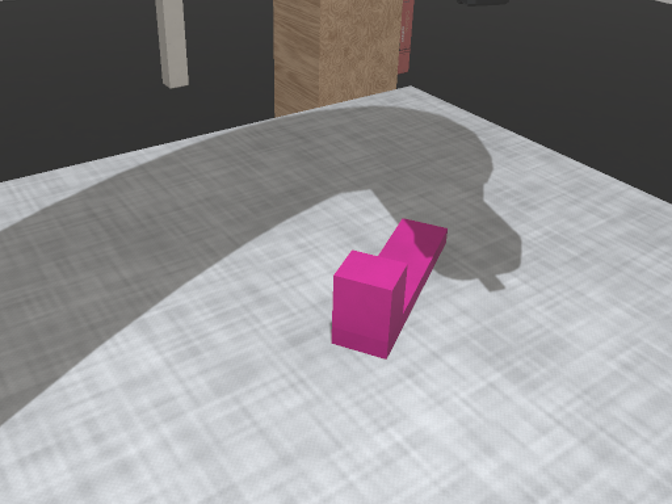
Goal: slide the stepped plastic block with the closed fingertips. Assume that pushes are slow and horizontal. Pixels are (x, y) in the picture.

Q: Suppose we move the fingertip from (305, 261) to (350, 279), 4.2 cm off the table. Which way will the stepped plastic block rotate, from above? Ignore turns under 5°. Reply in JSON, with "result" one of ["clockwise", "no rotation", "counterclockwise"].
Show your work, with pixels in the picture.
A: In the picture, it goes mostly right.
The center of mass is at (386, 285). Projected to the push's height, it's at (389, 249).
The push's line passes below the center of mass.
Pushing right, below the center of mass, turns it counterclockwise.
Answer: {"result": "counterclockwise"}
